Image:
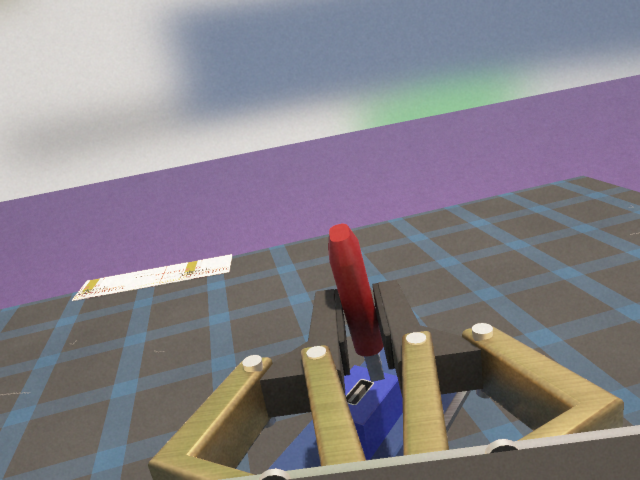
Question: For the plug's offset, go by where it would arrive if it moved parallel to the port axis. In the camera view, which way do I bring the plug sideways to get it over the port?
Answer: To the left

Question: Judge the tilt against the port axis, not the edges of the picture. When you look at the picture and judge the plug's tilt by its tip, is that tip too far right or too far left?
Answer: The tip is too far right.

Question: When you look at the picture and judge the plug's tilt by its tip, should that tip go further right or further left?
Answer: The tip should go further left.

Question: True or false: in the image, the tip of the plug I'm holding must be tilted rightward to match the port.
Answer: False

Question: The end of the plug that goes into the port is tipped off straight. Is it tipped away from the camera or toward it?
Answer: away

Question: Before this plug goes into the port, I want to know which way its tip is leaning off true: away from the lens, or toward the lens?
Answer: Away from the lens

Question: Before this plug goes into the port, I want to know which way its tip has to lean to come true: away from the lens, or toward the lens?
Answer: Toward the lens

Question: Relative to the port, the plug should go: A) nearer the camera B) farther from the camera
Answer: B

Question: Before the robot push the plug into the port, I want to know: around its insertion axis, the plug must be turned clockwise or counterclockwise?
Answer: Clockwise

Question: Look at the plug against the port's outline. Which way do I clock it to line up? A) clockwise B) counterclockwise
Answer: A

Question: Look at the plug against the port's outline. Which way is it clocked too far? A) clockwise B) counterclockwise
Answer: B
